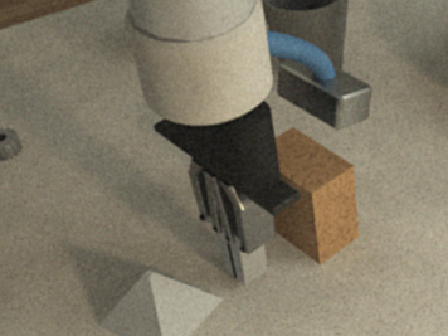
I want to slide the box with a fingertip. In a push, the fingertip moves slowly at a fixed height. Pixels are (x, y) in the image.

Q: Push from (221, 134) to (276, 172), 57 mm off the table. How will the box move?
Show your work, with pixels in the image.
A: In the image, it goes mostly right.
The center of mass is at (306, 195). Projected to the push's height, it's at (303, 171).
The push's line passes below the center of mass.
Pushing right, below the center of mass, turns it counterclockwise.
Answer: It slides, and turns counterclockwise by about 10° (seen from above).
